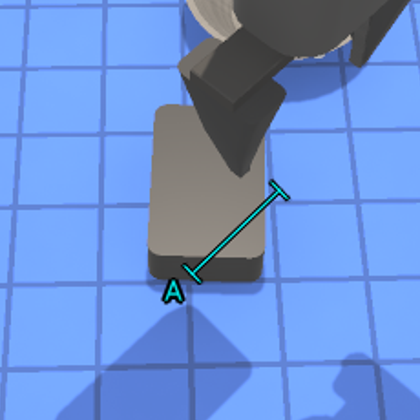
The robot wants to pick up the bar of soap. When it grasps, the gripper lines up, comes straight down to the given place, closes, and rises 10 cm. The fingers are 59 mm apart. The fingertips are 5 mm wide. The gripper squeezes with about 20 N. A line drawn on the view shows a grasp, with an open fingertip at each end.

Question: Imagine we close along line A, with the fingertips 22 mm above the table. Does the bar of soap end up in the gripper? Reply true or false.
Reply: false
